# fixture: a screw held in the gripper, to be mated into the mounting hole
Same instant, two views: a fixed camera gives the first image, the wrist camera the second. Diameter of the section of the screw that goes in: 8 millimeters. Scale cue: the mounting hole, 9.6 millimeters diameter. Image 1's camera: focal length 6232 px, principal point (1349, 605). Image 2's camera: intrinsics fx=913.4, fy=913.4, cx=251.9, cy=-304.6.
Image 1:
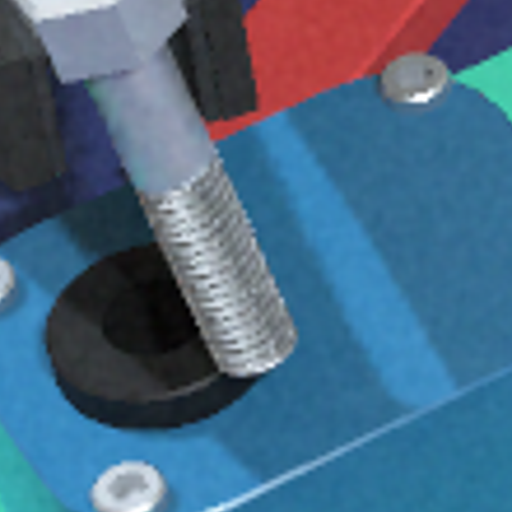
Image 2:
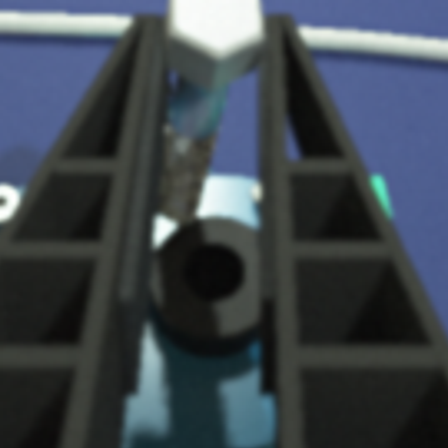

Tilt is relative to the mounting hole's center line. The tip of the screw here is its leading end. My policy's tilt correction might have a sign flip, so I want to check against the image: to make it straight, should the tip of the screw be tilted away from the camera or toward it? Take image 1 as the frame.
The tip should be tilted away from the camera.

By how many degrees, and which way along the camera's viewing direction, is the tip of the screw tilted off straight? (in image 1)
8° toward the camera

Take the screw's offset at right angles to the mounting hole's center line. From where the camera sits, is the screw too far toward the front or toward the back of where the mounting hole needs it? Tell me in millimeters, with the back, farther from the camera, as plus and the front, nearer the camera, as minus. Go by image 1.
-8.9 mm

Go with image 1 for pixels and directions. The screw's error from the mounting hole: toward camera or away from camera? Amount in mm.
Toward camera, 8.9 mm.

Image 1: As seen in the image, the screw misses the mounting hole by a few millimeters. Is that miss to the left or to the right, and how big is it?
To the right, 8.0 mm

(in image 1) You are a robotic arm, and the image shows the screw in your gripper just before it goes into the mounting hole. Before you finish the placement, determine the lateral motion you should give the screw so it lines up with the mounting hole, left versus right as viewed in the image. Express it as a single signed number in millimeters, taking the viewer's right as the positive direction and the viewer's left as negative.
-8.0 mm
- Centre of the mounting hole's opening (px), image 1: (154, 317)
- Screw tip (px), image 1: (257, 348)
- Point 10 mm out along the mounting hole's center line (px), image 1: (132, 239)
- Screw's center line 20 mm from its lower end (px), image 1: (179, 179)
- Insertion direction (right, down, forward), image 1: [0.05, 0.65, 0.75]
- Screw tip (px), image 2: (177, 201)
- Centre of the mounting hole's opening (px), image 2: (214, 271)
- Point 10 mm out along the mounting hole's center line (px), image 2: (217, 222)
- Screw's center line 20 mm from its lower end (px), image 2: (193, 123)
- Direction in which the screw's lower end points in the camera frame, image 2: [-0.16, 0.86, 0.49]
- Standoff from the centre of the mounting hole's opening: 1.8 mm
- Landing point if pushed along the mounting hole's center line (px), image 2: (177, 209)
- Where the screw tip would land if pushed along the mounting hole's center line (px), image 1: (260, 362)
